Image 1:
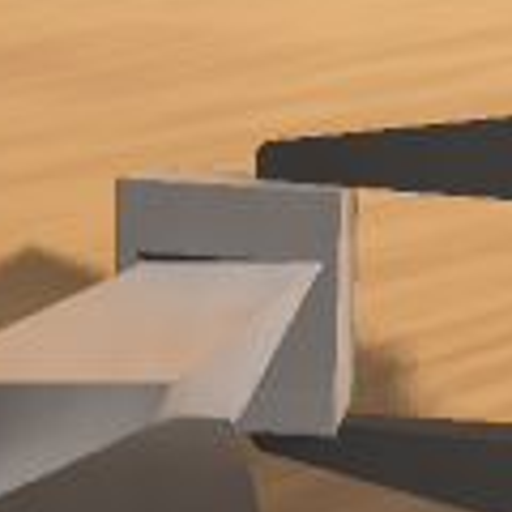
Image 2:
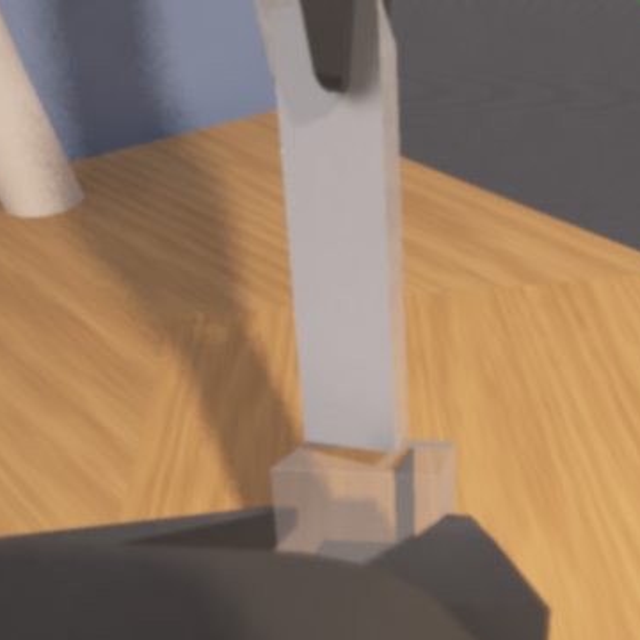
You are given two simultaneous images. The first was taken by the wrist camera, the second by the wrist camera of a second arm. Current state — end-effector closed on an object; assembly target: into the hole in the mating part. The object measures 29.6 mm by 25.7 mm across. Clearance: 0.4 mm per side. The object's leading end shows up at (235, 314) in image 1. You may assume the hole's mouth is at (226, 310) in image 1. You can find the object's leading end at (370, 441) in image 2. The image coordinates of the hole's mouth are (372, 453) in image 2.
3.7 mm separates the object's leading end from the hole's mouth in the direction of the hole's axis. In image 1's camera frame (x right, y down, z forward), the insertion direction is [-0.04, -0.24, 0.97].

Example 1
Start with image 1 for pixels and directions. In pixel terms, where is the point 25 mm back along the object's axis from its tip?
(199, 340)

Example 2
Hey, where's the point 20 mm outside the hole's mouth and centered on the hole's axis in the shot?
(206, 328)

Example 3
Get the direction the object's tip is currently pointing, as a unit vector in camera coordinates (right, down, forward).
[0.02, -0.26, 0.97]

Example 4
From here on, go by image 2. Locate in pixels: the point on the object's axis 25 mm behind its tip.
(365, 346)

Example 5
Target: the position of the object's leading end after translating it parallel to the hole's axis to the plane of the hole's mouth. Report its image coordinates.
(370, 455)

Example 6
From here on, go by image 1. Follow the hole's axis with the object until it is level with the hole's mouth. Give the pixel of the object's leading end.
(239, 310)

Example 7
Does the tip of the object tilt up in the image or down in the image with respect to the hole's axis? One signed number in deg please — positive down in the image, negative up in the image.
-1

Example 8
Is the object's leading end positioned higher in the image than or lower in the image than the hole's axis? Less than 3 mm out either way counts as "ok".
ok

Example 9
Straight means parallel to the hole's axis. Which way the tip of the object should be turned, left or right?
It should be turned to the left.

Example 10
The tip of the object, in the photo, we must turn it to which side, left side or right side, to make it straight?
left

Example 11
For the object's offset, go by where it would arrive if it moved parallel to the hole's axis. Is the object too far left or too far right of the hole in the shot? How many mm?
Right, 2.1 mm

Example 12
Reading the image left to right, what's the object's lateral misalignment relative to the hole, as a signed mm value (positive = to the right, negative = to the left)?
+2.1 mm

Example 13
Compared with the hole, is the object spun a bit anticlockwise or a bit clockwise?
anticlockwise

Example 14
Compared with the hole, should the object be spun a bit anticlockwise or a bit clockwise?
clockwise

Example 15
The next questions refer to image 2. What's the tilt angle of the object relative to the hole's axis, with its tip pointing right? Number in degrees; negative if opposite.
0
